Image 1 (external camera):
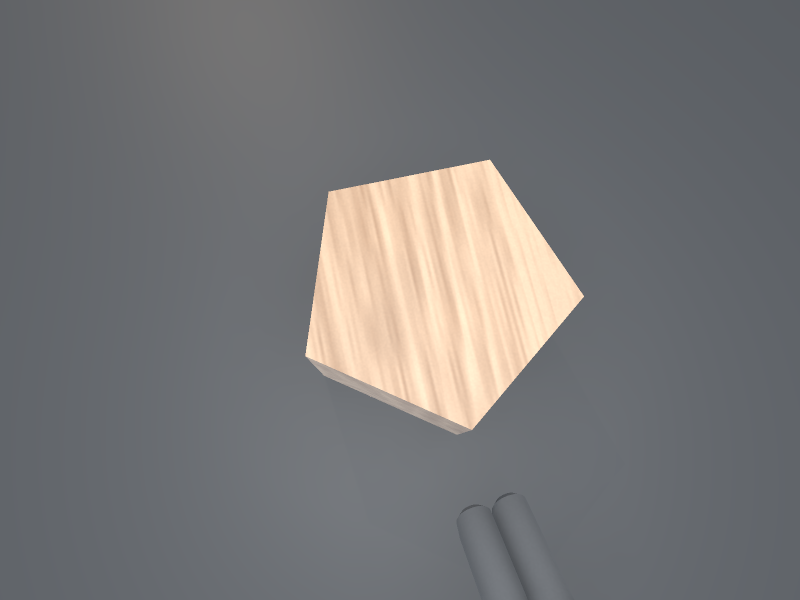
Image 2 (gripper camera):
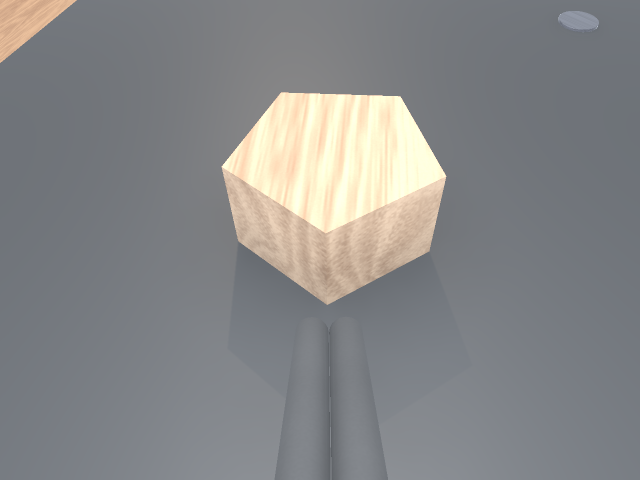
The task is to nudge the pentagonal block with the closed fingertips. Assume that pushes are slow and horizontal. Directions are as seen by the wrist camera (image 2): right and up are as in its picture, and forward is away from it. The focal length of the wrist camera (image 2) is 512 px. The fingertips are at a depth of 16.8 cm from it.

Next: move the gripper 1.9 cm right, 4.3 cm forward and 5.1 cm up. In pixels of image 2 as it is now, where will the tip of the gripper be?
[372, 197]

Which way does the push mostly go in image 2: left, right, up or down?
up

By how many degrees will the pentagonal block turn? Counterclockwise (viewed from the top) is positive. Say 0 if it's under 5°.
17

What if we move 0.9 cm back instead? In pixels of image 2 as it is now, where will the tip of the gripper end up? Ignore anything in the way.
[329, 348]

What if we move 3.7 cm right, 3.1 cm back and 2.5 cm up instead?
[471, 274]

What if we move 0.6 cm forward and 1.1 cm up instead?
[328, 305]
